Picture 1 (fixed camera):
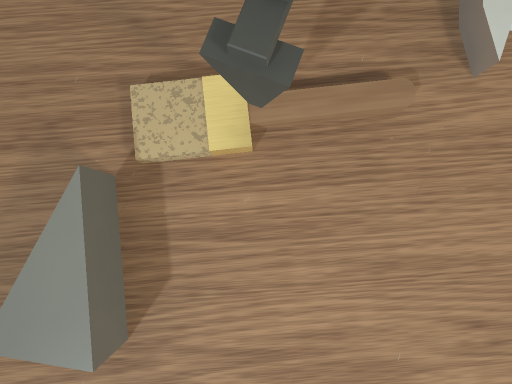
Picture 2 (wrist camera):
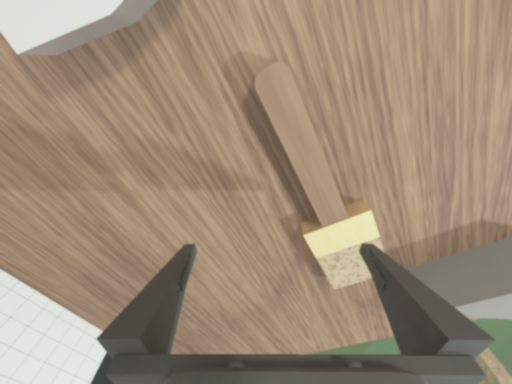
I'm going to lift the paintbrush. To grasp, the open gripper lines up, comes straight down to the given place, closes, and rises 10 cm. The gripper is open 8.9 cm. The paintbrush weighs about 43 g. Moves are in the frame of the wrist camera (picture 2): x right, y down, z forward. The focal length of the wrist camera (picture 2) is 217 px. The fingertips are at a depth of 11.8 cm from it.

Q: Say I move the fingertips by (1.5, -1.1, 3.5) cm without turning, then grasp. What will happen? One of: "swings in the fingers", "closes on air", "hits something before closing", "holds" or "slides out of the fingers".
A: hits something before closing
